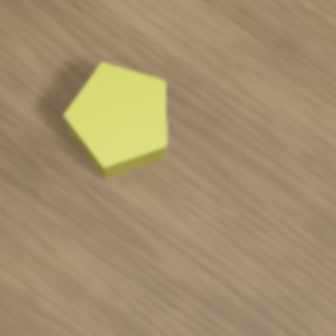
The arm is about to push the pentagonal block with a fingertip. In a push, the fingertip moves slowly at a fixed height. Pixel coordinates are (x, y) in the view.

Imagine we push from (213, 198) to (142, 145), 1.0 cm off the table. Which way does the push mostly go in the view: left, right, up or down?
left

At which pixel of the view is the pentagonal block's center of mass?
(120, 124)

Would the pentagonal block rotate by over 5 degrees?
No.
